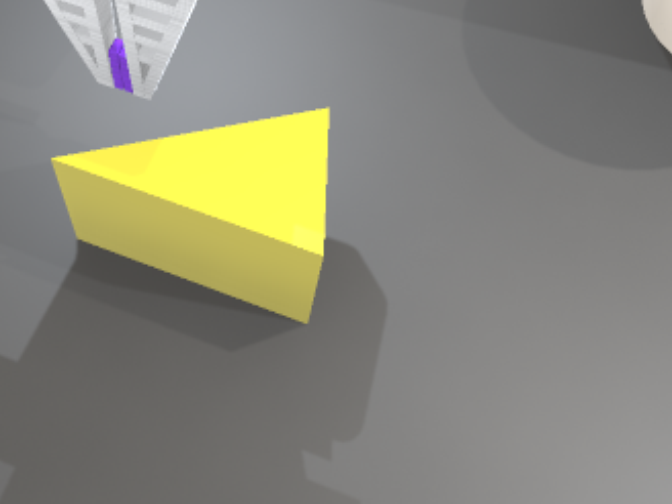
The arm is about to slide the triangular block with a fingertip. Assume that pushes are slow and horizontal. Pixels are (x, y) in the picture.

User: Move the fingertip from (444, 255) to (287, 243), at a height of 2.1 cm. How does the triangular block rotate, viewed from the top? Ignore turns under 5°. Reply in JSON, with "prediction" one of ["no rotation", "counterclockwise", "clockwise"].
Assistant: {"prediction": "clockwise"}

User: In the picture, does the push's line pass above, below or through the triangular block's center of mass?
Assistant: Below it
